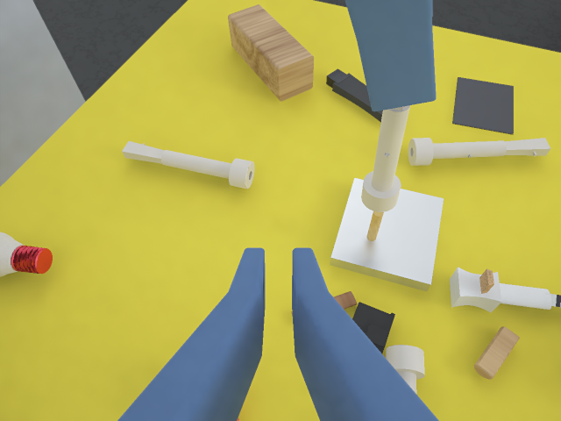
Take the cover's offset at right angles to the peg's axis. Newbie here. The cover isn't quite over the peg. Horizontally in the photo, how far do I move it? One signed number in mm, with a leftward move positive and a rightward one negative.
-1.4 mm

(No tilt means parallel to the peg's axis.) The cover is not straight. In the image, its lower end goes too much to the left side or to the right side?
right
